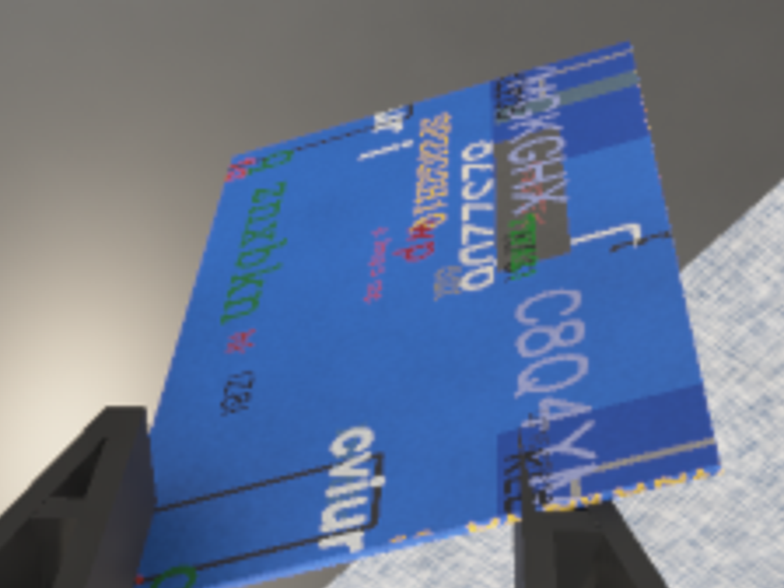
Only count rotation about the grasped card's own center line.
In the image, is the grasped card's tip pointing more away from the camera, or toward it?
away
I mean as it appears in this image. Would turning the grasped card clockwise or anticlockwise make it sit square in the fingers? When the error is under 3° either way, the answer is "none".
clockwise
